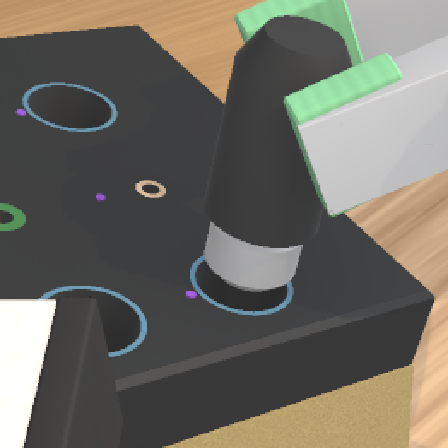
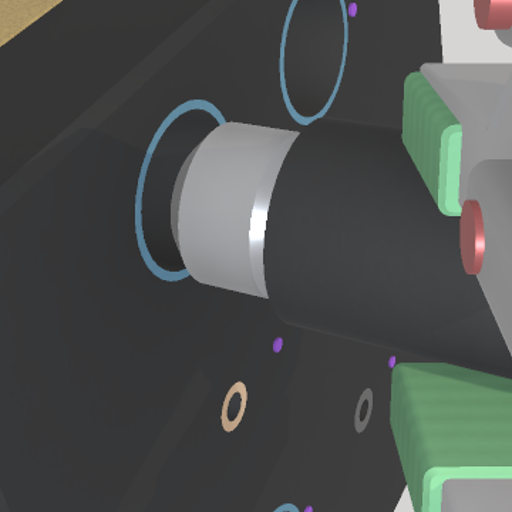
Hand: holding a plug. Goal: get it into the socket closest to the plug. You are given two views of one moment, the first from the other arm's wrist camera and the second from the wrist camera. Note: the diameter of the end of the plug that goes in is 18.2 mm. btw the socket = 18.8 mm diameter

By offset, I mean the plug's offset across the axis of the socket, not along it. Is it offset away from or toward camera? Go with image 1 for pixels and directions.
Away

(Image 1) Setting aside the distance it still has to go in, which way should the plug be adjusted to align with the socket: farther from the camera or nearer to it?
Nearer
